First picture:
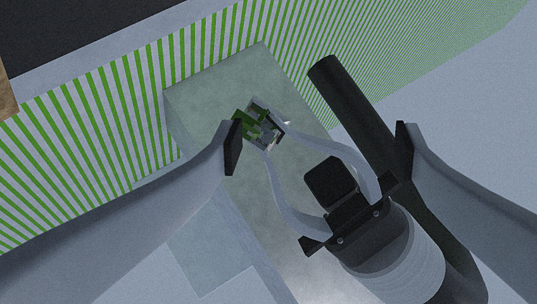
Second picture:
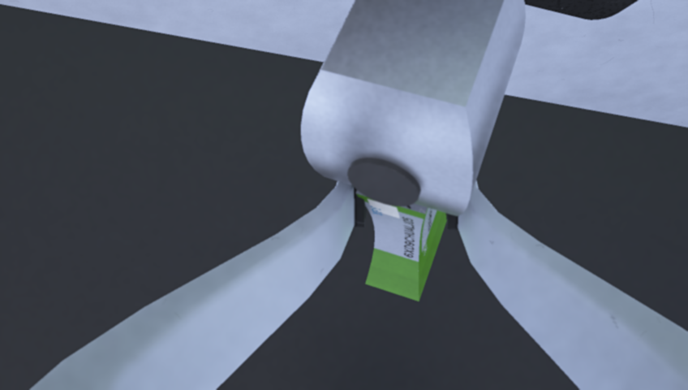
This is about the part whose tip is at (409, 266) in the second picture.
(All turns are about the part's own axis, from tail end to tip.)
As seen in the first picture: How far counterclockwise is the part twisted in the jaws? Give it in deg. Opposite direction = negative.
17
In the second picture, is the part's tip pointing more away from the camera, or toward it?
away
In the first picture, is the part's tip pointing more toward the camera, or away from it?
toward
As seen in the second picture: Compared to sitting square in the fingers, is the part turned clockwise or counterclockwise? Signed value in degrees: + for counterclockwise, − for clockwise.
-17
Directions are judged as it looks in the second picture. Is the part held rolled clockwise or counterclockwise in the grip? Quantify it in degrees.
17° clockwise
